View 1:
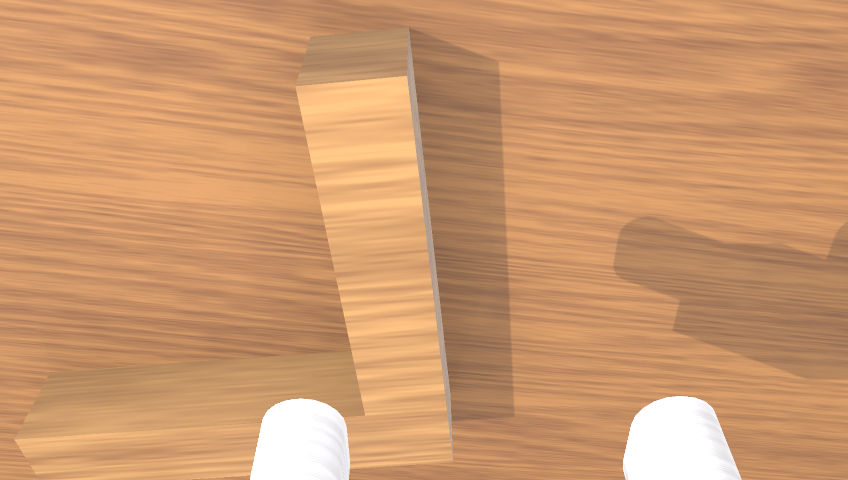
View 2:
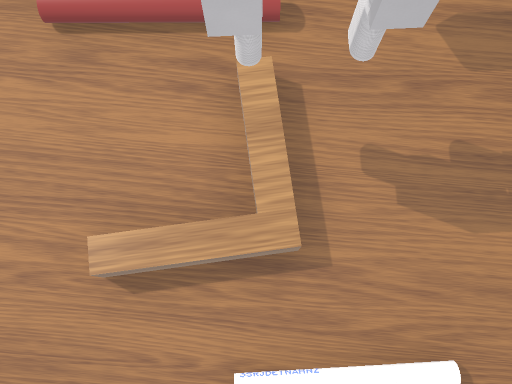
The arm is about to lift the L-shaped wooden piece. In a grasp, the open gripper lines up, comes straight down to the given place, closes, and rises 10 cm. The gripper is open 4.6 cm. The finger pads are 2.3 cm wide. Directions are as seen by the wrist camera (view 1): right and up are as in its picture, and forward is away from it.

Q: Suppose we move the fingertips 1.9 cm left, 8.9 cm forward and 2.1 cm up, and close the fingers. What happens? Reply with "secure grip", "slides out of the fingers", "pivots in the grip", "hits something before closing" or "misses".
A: secure grip

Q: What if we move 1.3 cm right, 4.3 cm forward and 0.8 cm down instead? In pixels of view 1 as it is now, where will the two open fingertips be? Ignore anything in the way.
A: (424, 429) and (632, 428)

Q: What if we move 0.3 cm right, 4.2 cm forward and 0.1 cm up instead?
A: (380, 388) and (590, 387)

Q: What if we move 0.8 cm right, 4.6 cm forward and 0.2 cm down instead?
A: (402, 400) and (606, 399)
